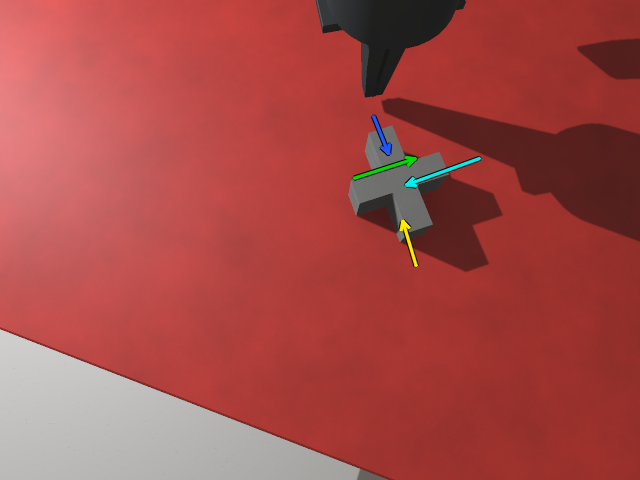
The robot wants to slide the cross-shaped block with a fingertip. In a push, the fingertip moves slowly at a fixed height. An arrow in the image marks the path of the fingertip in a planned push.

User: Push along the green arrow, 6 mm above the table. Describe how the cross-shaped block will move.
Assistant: It slides, and turns clockwise by about 45° (seen from above).

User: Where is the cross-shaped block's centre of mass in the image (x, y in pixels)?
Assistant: (396, 185)
